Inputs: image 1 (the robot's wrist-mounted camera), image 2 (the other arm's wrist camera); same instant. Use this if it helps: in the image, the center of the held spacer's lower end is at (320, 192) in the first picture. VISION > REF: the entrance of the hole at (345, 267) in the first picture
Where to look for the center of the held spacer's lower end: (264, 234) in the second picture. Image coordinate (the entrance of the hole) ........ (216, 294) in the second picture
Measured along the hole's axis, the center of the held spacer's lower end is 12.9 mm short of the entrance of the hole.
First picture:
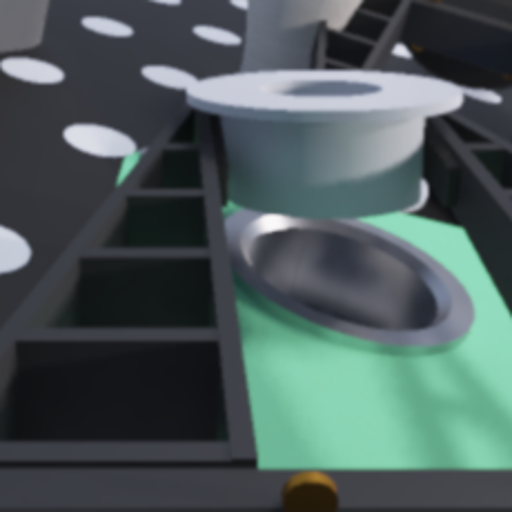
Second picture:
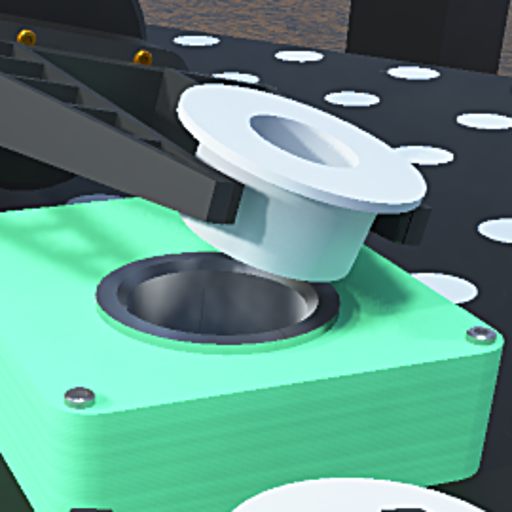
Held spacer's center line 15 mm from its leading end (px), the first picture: (320, 115)
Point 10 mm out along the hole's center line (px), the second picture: (219, 248)
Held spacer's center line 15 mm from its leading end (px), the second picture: (293, 165)
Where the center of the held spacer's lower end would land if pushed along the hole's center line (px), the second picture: (259, 293)
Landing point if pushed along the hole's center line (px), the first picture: (301, 250)

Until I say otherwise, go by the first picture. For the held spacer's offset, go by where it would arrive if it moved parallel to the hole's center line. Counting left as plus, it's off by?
9 mm

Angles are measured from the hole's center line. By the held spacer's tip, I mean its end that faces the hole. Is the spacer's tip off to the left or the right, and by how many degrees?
The right, 17°

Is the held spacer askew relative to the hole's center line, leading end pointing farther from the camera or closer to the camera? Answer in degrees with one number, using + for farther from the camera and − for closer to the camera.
-6
